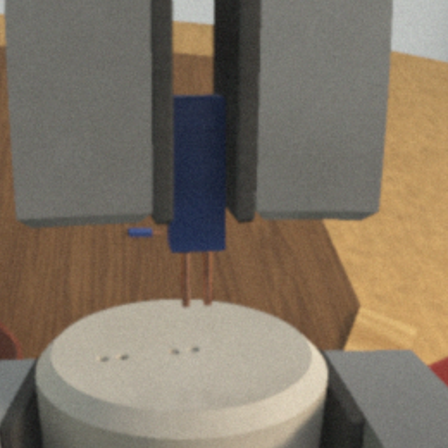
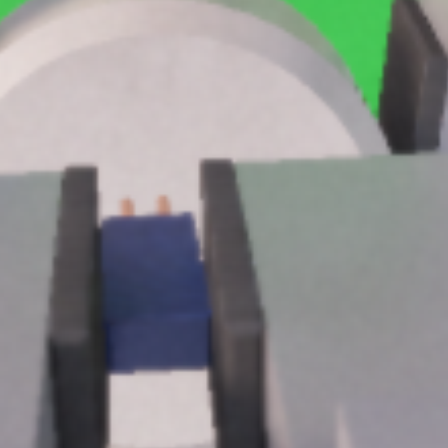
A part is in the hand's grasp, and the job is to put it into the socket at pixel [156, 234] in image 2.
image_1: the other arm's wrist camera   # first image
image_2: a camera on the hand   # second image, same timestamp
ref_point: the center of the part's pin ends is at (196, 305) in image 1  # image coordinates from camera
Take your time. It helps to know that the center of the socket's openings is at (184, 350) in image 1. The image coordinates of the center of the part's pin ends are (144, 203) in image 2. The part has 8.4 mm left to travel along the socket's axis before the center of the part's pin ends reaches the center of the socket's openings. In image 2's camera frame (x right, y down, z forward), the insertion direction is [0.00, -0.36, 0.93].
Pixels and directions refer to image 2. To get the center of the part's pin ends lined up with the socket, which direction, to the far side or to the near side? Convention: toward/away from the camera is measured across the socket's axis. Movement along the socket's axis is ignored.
Far side
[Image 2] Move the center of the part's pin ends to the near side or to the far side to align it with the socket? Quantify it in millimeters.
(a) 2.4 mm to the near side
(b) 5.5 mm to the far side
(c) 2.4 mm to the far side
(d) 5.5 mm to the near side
b
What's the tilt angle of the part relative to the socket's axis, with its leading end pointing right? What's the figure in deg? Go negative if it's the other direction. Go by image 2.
-1
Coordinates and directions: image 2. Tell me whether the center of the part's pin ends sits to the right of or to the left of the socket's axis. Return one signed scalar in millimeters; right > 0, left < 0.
-0.7
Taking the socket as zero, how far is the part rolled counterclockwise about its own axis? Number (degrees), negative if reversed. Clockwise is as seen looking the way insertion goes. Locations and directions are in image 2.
-7
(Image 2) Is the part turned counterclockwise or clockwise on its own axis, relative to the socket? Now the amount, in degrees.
Clockwise, 7°
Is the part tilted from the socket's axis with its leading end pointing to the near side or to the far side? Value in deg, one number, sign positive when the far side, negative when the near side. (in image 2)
0
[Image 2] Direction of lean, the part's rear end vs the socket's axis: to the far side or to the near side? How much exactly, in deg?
0°
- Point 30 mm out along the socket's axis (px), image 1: (185, 114)
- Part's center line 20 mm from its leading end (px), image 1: (194, 134)
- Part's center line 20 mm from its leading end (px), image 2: (156, 316)
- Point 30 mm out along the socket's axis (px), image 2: (166, 412)
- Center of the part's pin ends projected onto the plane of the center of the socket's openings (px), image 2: (143, 165)
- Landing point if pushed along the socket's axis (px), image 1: (195, 369)
